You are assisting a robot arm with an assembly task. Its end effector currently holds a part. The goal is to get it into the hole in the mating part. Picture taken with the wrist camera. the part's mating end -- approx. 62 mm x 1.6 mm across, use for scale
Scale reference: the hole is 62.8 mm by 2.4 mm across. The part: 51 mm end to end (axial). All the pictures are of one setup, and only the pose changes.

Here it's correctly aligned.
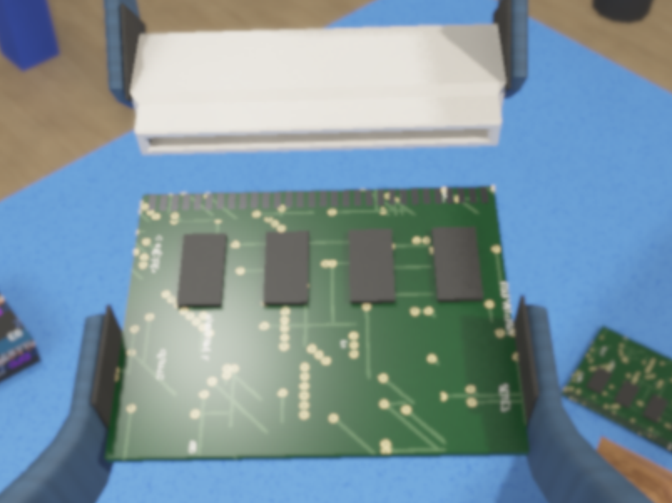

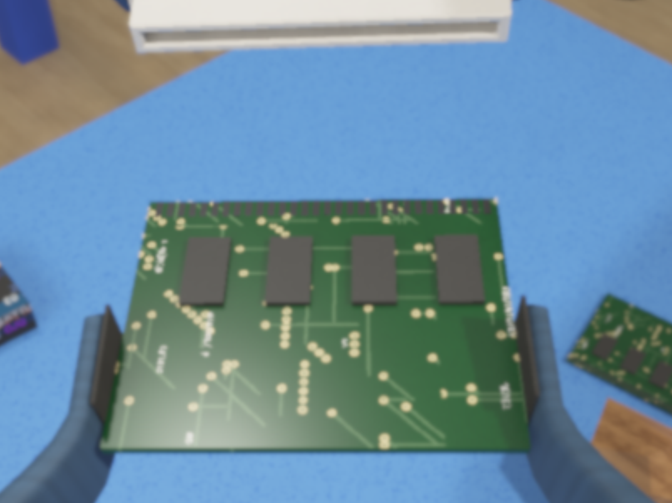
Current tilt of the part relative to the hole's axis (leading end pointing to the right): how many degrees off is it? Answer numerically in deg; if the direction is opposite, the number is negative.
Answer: 1

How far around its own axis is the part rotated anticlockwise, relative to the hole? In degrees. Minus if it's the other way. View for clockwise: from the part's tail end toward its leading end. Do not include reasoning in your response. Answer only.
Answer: 0

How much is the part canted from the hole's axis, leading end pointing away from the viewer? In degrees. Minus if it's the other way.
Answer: 5
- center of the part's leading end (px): (322, 202)
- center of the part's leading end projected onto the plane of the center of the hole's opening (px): (322, 107)

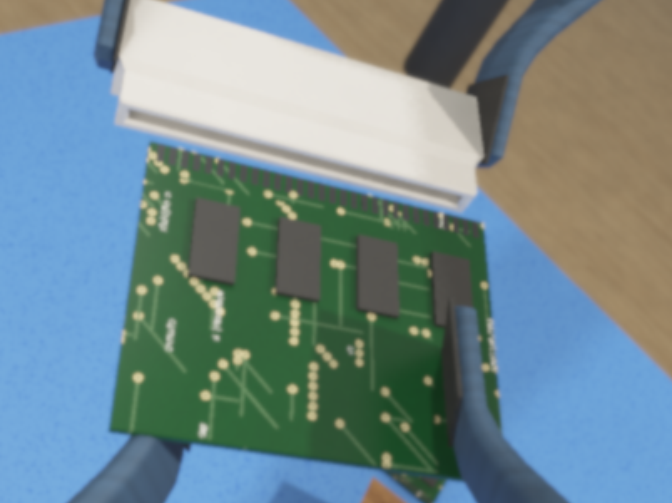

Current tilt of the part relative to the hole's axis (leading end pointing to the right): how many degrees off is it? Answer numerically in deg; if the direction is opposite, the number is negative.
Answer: 1

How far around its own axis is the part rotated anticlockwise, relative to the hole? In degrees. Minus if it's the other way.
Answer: 0

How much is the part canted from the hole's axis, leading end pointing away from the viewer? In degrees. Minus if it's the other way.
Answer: -3
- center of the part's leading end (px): (325, 186)
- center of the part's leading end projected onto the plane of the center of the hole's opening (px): (325, 160)

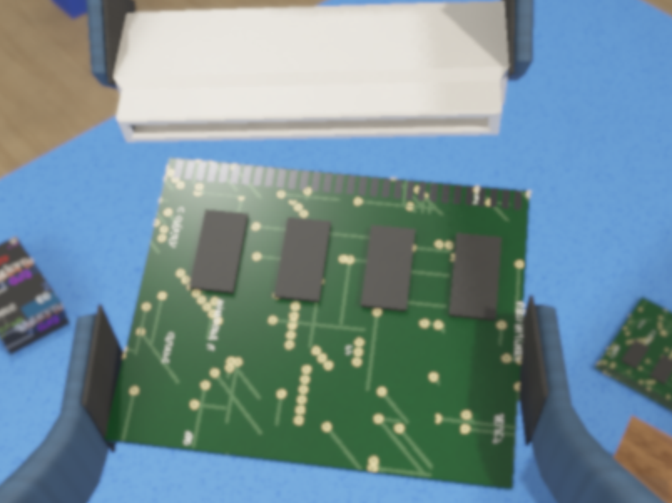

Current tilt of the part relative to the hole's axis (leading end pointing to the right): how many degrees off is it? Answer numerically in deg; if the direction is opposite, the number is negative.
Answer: 5

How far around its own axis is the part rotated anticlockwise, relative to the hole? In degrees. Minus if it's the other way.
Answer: -2

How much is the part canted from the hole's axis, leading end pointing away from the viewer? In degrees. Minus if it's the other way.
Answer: -7
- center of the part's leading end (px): (346, 175)
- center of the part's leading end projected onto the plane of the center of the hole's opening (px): (348, 135)

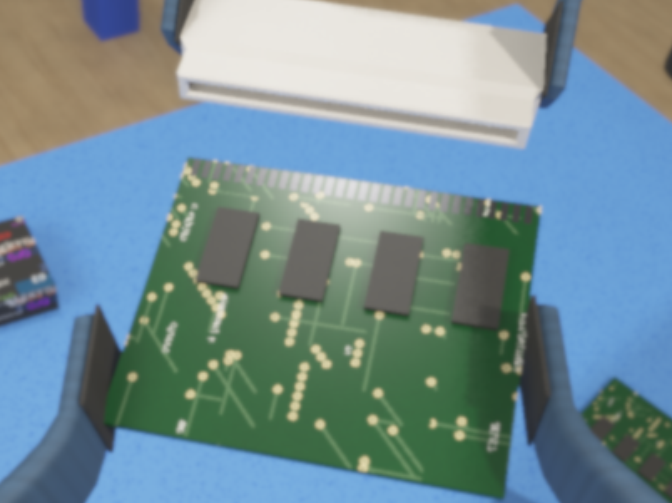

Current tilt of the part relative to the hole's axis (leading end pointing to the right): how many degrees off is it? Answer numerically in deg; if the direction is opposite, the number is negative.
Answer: 1

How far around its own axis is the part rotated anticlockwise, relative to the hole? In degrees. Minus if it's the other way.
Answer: 4

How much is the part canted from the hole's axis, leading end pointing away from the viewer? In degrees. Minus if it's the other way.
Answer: -9
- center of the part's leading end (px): (360, 182)
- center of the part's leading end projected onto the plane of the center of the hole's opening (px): (376, 104)

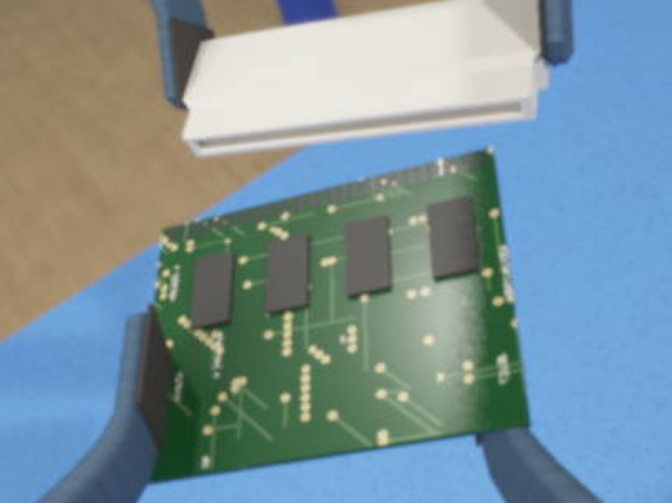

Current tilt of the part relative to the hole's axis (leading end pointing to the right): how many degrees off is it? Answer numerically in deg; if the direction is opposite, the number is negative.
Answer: -9

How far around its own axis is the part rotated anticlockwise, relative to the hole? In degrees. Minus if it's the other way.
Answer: 1

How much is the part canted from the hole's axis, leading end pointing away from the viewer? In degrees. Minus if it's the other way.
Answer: 5
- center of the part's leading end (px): (319, 192)
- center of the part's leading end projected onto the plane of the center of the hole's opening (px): (332, 131)

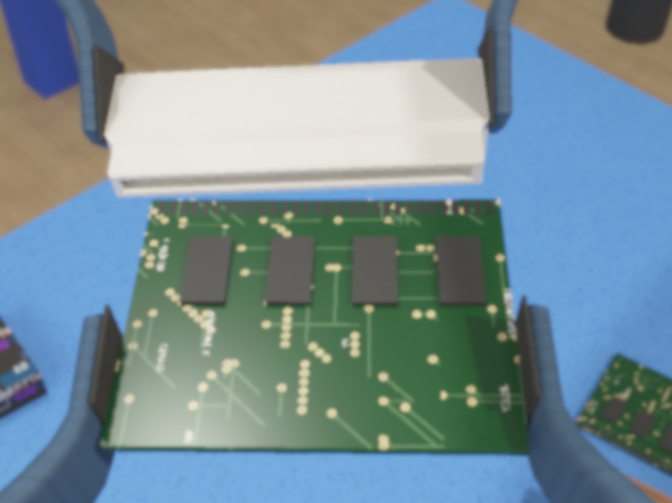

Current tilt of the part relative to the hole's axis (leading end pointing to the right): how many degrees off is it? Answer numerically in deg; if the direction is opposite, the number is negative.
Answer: 2

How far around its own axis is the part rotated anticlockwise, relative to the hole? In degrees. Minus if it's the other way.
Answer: -2

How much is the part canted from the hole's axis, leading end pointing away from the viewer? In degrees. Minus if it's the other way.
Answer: 4
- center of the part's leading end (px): (324, 201)
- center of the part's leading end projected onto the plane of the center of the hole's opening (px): (324, 188)
